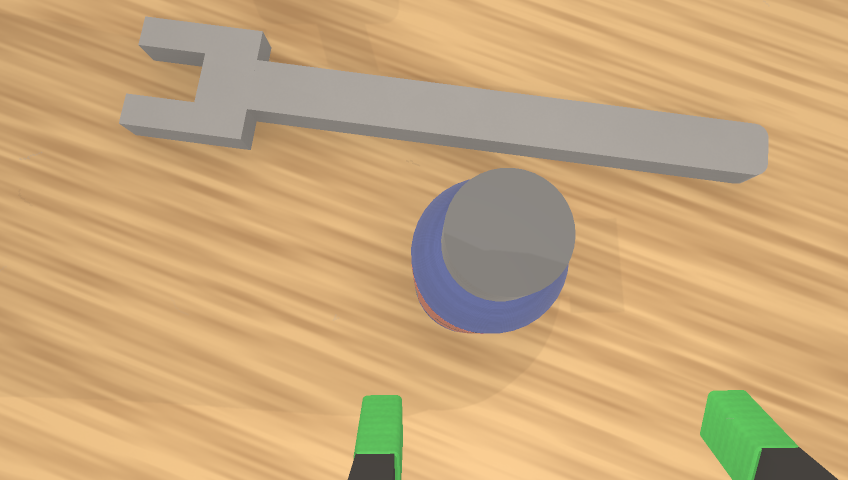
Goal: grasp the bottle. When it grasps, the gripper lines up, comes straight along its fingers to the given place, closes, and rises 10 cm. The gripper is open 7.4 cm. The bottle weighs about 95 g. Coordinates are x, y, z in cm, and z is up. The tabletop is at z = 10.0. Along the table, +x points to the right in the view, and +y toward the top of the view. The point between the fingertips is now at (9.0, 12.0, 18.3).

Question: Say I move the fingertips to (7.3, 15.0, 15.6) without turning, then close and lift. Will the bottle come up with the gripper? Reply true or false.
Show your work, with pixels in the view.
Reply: Open fingertips: (351, 303) and (592, 300)
Their height above the table: 5.6 cm
Way in: clear.
The fingers overlap it by 2.4 cm from their tips.
Width at the pads: 3.9 cm
Once gripped, the pads press on it about 20° from head-on.
Weight: about 95 g
Center of mass: (478, 266)
The pads can hold that.
Answer: true
